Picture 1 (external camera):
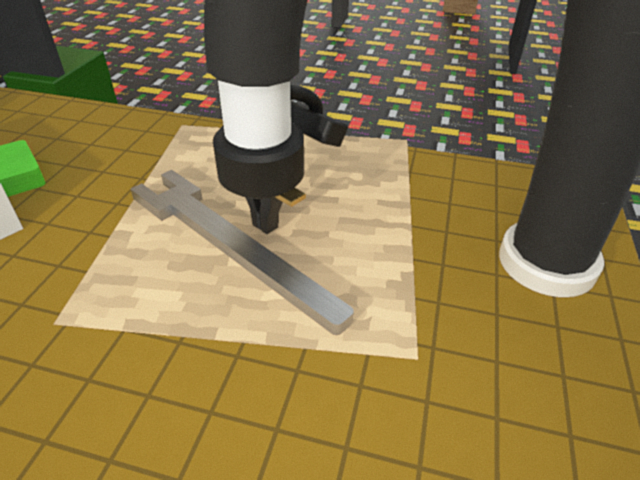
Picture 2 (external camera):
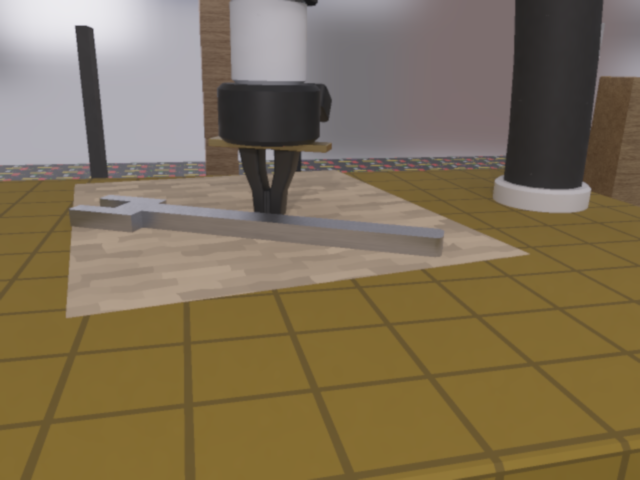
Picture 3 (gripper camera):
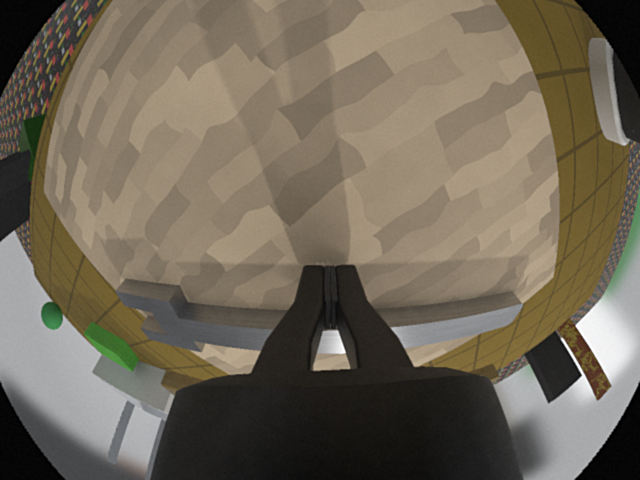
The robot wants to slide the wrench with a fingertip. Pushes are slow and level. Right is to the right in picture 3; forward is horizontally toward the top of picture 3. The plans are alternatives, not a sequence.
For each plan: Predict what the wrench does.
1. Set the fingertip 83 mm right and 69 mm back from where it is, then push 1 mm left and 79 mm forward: It slides, and turns counterclockwise by about 25° (seen from above).
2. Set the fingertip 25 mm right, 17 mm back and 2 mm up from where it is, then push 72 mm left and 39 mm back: It slides along with almost no turn.
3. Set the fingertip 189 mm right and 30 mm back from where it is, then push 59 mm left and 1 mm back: It slides along with almost no turn.
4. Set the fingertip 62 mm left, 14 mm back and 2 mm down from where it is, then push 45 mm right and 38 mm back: It slides, and turns counterclockwise by about 10° (seen from above).
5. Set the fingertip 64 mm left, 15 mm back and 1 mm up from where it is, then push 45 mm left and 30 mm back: It slides, and turns counterclockwise by about 10° (seen from above).
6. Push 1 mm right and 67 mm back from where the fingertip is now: It slides, and turns clockwise by about 15° (seen from above).
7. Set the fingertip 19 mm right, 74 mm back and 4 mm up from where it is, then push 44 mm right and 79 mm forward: It slides, and turns counterclockwise by about 25° (seen from above).
